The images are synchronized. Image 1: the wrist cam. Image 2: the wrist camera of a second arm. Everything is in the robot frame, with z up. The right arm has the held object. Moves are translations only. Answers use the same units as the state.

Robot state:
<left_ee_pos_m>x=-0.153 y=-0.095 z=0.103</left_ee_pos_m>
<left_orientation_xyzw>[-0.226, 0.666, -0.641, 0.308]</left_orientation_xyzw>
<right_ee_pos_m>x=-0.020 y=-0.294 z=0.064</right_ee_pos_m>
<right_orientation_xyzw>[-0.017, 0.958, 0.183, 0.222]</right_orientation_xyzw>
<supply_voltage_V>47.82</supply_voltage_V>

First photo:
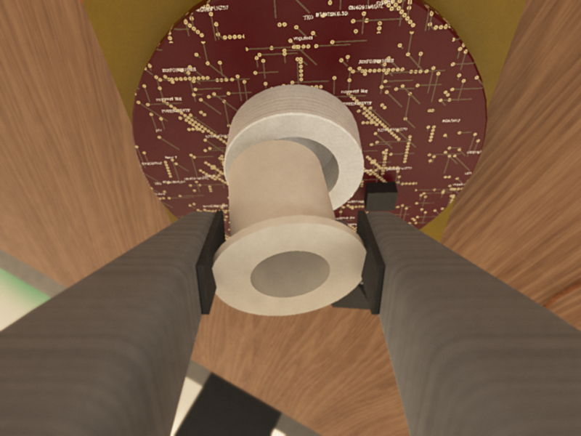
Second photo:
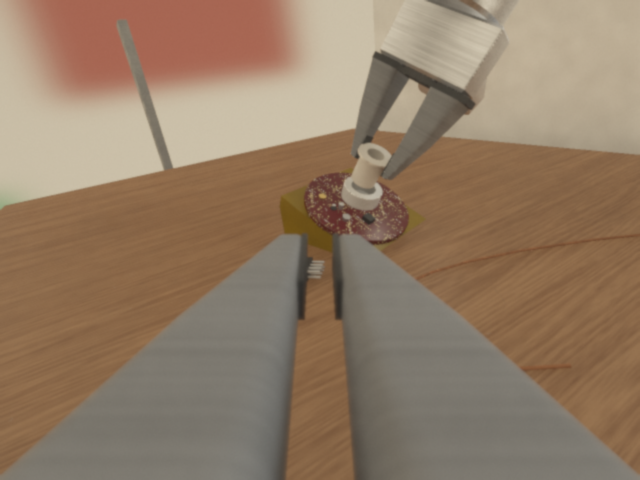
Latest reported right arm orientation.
[-0.017, 0.958, 0.183, 0.222]
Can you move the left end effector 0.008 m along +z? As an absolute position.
x=-0.153 y=-0.095 z=0.111
